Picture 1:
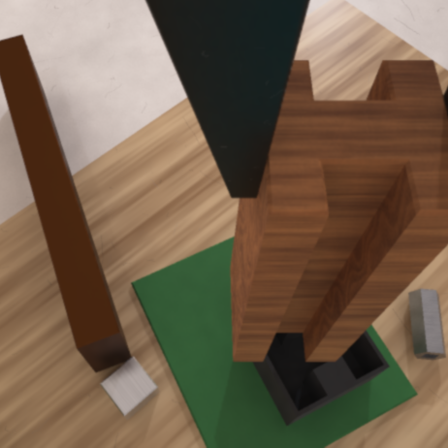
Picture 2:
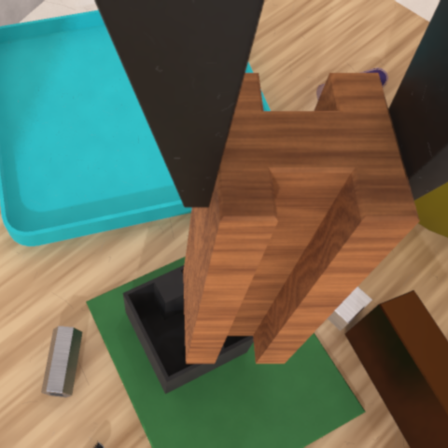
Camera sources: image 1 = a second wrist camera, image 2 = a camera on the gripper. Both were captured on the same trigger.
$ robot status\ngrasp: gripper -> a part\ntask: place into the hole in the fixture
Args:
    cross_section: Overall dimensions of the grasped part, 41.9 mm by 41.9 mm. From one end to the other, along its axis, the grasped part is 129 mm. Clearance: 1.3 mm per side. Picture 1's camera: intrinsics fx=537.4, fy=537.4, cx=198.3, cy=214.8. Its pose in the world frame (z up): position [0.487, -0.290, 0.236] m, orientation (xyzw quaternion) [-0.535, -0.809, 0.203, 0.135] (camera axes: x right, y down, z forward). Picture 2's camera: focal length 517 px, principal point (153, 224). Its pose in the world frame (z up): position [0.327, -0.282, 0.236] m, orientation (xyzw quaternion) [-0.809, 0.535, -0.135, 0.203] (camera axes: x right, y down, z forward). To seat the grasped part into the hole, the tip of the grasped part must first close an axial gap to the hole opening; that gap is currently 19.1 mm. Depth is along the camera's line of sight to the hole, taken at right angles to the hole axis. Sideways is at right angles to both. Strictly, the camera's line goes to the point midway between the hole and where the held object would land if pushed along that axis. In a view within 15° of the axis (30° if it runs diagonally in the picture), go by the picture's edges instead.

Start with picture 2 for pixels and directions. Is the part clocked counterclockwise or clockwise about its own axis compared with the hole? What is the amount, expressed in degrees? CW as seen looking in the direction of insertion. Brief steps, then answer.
Across its tip, its midline runs from (186, 316) to (276, 316)
Matched to the hole, that would run from (191, 336) to (269, 297)
So it's rolled about 26° clockwise
=> 26° clockwise

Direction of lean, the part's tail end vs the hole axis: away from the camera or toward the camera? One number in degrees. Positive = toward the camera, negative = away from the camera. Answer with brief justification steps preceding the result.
Tip at (231, 316)
50 mm back along its center line: (249, 273)
If it were straight, that would be at (249, 273)
The difference has a component of 0.0 px away from the camera
At about 2.51 px/mm, that's 0.0 / 2.51 = 0.0 mm
Its tail end leans asin(0.0 / 50) = 0° that way
=> 0

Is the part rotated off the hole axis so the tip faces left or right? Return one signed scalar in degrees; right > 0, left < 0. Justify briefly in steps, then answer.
Tip at (231, 316)
50 mm back along its center line: (249, 273)
If it were straight, that would be at (249, 273)
The difference has a component of 0.0 px left
At about 2.82 px/mm, that's 0.0 / 2.82 = 0.0 mm
Its tail end leans asin(0.0 / 50) = 0° that way
=> 0

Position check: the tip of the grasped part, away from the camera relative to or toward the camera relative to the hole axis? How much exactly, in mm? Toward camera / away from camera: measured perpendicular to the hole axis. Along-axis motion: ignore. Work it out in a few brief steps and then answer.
Picture 2: tip at (231, 316), hole at (188, 314)
Picture 1: tip at (280, 313), hole at (314, 342)
Let g be the gap along the axis, d the offset away from picture 2's camera, and s the offset to the right in picture 2
s ≈ 19.2 mm
In picture 2 it looks 2.7 mm out along the axis: 0.32 g + 0.94 d - 0.11 s = 2.7
In picture 1 it looks 1.1 mm out along the axis: 0.33 g - 0.89 d - 0.33 s = 1.1
Solving: g = 18.9 mm, d = -1.3 mm
=> 1.3 mm toward
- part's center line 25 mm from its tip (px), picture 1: (288, 292)
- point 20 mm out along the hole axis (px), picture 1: (323, 329)
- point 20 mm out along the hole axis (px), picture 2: (191, 300)
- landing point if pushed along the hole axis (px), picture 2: (226, 329)
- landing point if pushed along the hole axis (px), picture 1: (274, 326)
